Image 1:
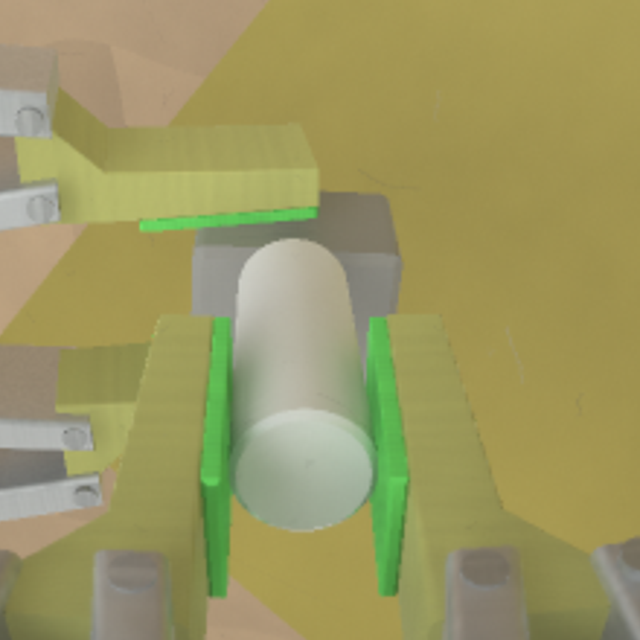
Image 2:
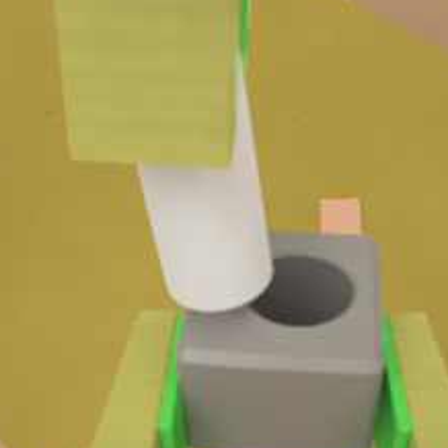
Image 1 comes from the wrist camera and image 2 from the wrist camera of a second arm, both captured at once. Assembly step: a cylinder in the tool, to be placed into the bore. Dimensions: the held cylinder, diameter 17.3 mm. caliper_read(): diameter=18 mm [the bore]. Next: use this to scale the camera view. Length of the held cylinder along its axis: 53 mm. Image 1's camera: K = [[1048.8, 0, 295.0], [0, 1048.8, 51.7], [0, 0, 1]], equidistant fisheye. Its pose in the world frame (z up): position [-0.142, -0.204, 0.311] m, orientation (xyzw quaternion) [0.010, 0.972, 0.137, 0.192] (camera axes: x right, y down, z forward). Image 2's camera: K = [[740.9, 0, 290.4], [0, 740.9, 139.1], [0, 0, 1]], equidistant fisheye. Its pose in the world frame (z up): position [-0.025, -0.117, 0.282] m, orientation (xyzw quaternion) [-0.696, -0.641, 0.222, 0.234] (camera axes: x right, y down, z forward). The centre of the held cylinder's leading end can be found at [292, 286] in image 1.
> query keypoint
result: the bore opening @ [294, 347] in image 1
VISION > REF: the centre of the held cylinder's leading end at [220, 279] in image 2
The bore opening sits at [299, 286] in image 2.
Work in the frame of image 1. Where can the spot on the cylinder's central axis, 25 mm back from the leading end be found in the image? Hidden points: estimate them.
[297, 360]

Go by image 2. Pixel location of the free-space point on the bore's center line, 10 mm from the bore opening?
[300, 237]

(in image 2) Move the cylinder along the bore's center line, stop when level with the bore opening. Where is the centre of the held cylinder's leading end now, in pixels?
[220, 286]

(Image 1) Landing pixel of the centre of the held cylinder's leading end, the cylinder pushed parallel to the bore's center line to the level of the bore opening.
[292, 282]

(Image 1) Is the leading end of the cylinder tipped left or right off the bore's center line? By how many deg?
1° left

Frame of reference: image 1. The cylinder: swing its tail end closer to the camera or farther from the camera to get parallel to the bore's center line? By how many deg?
7° farther

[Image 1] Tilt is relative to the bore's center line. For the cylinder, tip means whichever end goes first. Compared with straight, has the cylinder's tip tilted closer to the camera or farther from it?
Farther from the camera.

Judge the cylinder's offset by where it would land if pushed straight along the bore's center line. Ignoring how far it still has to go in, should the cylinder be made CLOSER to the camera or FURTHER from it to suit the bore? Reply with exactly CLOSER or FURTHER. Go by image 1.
FURTHER

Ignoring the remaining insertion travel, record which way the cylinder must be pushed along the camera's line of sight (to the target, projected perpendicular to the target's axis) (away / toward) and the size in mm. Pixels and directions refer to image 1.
Away, 12.9 mm
